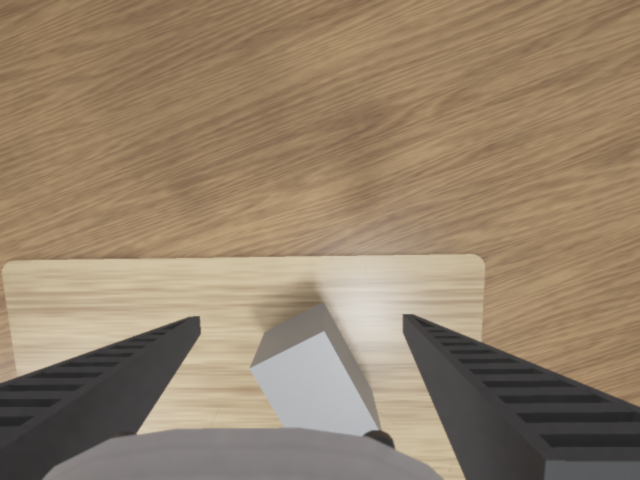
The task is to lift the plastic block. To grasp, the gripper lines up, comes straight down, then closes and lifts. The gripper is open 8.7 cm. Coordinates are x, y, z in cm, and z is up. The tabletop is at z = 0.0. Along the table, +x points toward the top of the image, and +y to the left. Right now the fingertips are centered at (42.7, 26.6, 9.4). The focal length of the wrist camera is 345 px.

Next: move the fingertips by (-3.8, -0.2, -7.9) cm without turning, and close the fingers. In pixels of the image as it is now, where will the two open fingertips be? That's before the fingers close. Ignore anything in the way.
(247, 334) and (376, 332)

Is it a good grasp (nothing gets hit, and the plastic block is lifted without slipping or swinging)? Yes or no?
Yes

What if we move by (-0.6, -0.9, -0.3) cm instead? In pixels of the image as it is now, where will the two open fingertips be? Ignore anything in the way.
(223, 334) and (420, 332)

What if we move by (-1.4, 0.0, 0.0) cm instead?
(203, 354) and (402, 352)

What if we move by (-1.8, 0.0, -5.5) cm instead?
(234, 318) and (380, 316)

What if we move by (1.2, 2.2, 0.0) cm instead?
(147, 298) and (351, 295)

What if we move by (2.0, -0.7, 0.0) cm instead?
(213, 279) and (419, 277)

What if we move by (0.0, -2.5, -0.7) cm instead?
(260, 319) and (454, 317)

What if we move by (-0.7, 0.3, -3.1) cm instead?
(216, 314) and (383, 312)

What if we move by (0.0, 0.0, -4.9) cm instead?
(230, 292) and (383, 290)
